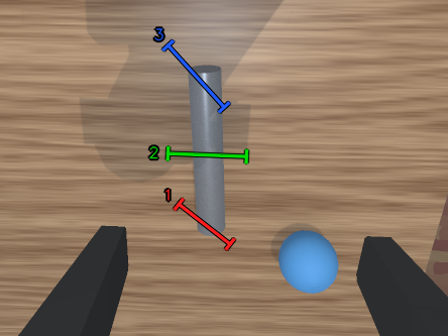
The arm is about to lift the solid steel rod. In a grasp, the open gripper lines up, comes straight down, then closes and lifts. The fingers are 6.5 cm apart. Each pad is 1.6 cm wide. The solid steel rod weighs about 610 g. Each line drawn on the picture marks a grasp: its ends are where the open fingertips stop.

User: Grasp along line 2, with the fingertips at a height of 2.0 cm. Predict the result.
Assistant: It slips out of the fingers as they lift.
